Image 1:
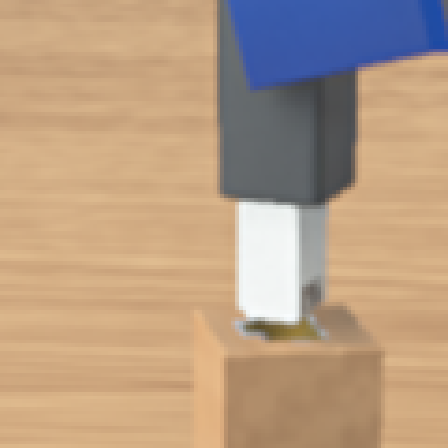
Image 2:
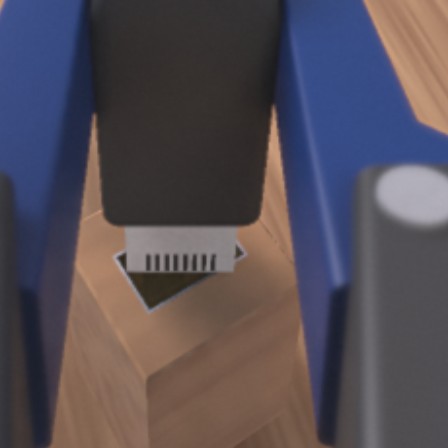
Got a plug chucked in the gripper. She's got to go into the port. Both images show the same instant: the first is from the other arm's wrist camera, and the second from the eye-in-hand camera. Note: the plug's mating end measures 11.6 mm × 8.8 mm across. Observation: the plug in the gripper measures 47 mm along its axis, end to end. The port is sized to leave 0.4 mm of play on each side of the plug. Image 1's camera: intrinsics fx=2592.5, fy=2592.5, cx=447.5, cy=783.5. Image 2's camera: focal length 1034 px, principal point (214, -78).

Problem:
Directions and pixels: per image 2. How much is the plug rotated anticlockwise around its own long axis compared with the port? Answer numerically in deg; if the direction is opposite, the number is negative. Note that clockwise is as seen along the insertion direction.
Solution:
-31.9

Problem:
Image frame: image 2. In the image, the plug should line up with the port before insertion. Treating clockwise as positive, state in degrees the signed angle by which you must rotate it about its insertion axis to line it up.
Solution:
-31.9°

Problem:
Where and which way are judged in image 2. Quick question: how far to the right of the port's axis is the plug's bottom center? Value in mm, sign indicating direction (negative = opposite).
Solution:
0.0

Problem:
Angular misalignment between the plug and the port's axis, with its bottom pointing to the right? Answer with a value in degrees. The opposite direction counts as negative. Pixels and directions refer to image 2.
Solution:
-0.5
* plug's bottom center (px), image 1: (287, 309)
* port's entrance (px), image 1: (286, 327)
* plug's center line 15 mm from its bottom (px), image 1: (288, 191)
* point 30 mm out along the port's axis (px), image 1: (289, 88)
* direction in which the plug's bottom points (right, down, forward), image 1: [-0.03, 0.90, 0.43]
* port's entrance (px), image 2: (180, 255)
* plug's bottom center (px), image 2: (180, 245)
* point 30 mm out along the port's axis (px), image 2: (180, 91)
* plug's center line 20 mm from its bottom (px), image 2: (182, 139)
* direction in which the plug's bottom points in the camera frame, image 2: [-0.03, 0.73, 0.68]
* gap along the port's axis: 2.3 mm
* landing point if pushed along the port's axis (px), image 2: (180, 255)
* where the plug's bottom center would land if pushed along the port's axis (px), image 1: (286, 327)
